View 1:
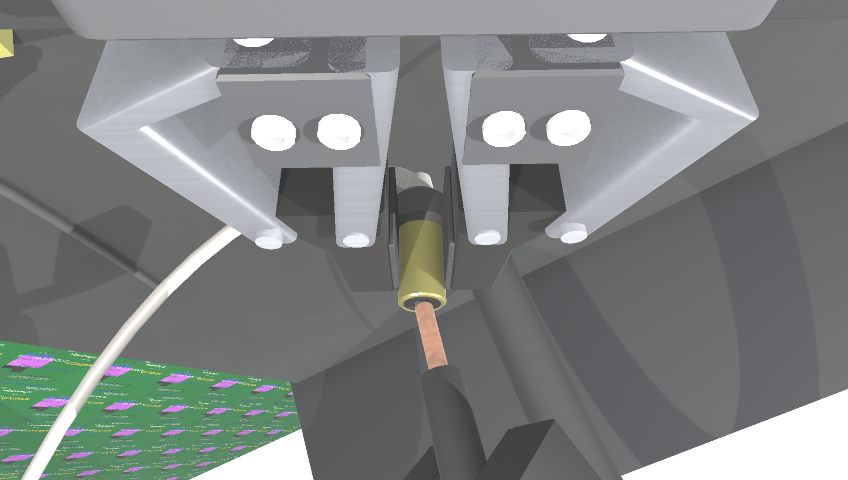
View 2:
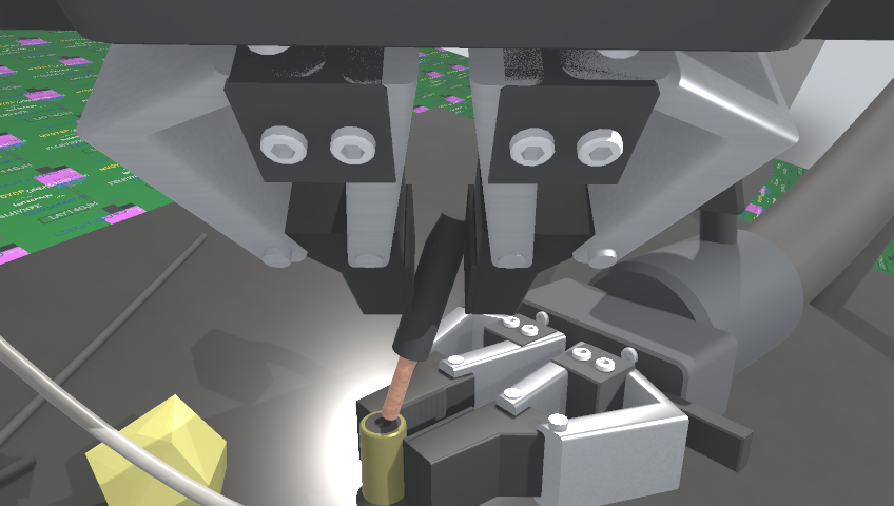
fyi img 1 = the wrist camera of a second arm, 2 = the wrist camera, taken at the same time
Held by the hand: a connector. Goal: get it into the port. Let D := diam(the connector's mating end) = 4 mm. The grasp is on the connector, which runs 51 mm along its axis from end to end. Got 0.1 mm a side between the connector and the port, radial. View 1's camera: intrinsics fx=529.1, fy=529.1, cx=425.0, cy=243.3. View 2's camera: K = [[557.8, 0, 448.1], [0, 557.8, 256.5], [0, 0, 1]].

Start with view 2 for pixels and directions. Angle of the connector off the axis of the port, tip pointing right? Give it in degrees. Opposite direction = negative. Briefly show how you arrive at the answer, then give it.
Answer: Tip at (388, 416)
50 mm back along its center line: (453, 220)
If it were straight, that would be at (383, 210)
The difference has a component of 69.5 px right
At about 4.72 px/mm, that's 69.5 / 4.72 = 14.7 mm
Its tail end leans asin(14.7 / 50) = 17° that way, so its tip points left
Answer: -17
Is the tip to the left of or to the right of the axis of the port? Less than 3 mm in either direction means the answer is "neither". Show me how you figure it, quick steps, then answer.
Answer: Tip at (388, 416), port at (382, 422)
Gap along the axis ≈ 1.0 mm
Pushed straight in, it lands at (388, 420)
Its miss has a component of 6.1 px right
Scale that way ≈ 4.25 px/mm
Offset = 6.1 / 4.25 = 1.4 mm
Answer: neither
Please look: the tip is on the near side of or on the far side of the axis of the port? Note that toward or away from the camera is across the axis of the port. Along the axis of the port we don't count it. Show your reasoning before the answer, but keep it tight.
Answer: View 2: tip at (388, 416), port at (382, 422)
View 1: tip at (423, 305), port at (422, 304)
Let g be the gap along the axis, d the offset away from view 2's camera, and s the offset to the right in view 2
s ≈ 1.4 mm
In view 2 it looks 1.2 mm out along the axis: 0.83 g + 0.56 d = 1.2
In view 1 it looks 0.2 mm across the axis (right is positive): -0.84 d + 0.54 s = 0.2
Solving: g = 1.0 mm, d = 0.7 mm
Answer: far side
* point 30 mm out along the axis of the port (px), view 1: (425, 443)
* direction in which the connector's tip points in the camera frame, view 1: [-0.20, -0.72, 0.67]
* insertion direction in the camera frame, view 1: [-0.02, -0.87, 0.48]
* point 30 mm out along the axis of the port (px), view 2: (379, 304)
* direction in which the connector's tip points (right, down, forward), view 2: [-0.30, 0.91, 0.27]
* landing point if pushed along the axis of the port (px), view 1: (422, 301)
